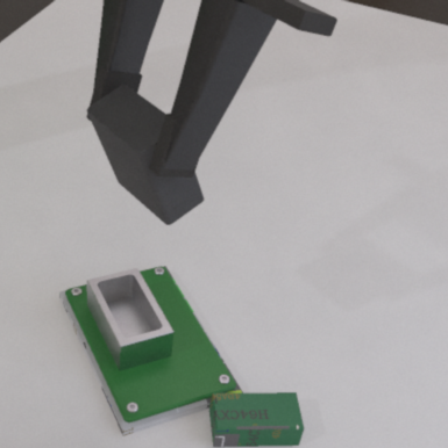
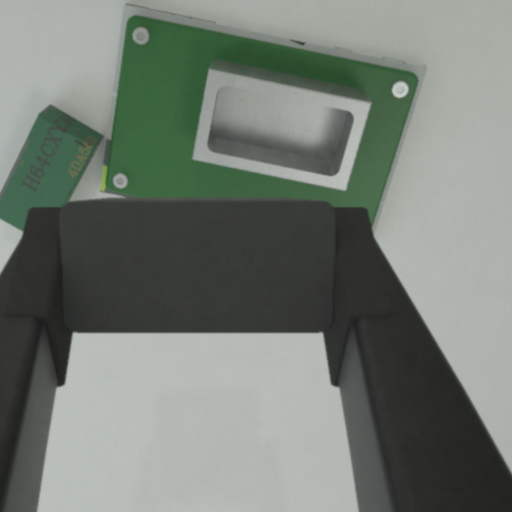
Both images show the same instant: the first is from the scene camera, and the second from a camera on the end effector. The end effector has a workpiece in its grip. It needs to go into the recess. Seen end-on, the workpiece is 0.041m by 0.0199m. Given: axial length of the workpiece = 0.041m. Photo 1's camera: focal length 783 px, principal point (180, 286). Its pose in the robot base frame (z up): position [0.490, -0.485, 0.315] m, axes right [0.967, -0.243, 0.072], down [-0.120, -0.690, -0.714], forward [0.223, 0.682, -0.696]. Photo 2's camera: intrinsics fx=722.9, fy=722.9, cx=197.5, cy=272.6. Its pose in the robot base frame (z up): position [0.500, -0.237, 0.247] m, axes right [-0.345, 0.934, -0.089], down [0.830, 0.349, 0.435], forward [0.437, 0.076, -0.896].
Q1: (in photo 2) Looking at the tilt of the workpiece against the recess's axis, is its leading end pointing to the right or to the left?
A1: Left

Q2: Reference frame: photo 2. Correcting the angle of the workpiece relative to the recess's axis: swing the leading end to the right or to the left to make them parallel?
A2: Right

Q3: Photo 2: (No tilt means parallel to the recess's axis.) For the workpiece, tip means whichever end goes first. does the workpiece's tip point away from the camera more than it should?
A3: yes

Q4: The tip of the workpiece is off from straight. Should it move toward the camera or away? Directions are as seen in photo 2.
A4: toward

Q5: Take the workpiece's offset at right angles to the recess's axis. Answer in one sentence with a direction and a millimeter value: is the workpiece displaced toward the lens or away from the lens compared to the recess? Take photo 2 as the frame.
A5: It is displaced 2.9 mm away from the lens.

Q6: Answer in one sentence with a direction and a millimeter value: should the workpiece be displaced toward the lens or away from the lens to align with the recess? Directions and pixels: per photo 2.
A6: It should be displaced 2.9 mm toward the lens.

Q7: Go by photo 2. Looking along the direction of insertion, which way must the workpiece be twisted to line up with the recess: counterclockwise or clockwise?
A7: clockwise

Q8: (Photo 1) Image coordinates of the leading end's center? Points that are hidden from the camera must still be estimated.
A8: (160, 190)

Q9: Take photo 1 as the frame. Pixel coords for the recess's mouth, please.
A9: (129, 304)

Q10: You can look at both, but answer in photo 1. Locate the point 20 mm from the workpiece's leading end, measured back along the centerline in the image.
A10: (146, 156)

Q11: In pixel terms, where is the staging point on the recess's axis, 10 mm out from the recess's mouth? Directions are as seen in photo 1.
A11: (129, 290)

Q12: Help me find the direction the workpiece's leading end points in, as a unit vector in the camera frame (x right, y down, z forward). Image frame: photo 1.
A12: [0.25, 0.61, 0.75]

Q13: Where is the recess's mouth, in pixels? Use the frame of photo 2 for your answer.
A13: (279, 132)

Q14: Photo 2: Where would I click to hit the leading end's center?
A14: (197, 246)

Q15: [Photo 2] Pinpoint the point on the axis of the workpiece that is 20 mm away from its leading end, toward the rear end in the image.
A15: (197, 255)

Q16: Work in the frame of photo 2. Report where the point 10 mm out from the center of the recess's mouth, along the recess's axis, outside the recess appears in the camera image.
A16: (279, 140)

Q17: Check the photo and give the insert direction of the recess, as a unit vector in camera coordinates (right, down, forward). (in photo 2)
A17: [0.09, -0.43, 0.90]

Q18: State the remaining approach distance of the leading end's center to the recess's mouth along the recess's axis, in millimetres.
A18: 84.3 mm

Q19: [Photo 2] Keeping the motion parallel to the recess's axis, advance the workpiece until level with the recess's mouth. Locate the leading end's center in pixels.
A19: (222, 136)

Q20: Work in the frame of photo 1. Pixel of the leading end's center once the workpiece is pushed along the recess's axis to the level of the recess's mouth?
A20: (150, 324)
